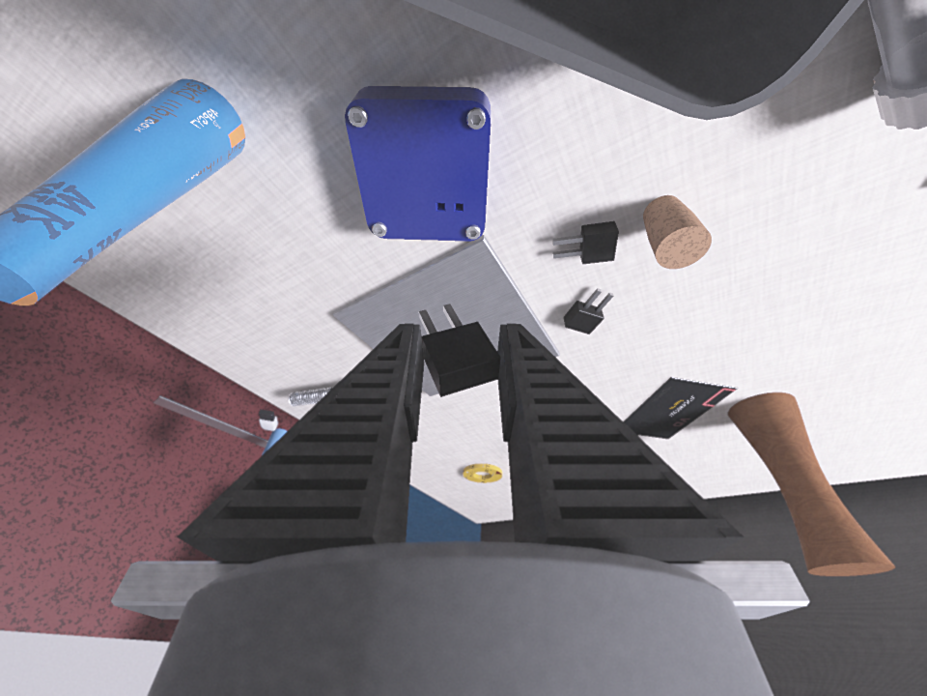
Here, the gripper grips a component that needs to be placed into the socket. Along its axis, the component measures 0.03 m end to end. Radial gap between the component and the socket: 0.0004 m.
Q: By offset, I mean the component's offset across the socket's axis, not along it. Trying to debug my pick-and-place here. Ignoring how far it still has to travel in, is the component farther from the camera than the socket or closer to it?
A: Closer
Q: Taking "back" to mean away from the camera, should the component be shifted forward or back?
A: back
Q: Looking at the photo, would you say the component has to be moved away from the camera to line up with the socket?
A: Yes
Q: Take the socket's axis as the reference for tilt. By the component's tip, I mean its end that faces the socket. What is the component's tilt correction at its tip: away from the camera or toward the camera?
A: The tip needs 8° toward the camera.
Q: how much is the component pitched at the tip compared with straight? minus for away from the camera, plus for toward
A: -8°
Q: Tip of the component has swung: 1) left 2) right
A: 1
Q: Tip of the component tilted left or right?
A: Left
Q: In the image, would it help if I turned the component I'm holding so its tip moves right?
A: Yes
